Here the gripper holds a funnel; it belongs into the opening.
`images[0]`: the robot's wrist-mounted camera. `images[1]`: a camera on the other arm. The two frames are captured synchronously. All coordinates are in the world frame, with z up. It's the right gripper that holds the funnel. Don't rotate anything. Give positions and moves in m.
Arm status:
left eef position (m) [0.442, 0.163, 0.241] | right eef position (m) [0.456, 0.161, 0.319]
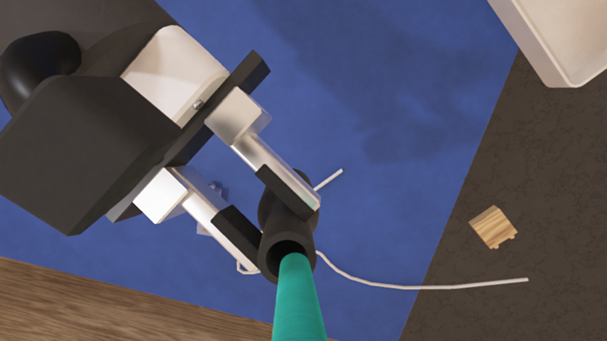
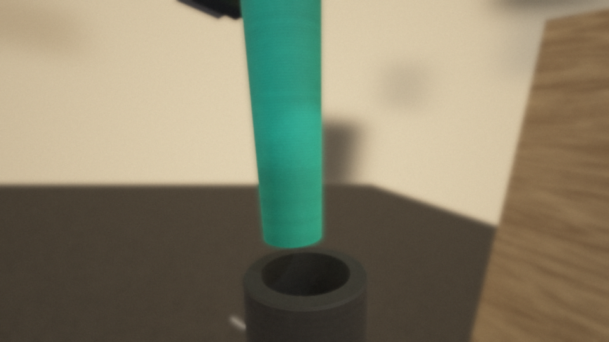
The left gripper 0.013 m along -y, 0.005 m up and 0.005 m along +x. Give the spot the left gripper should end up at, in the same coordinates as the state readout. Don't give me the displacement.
[0.447, 0.150, 0.246]
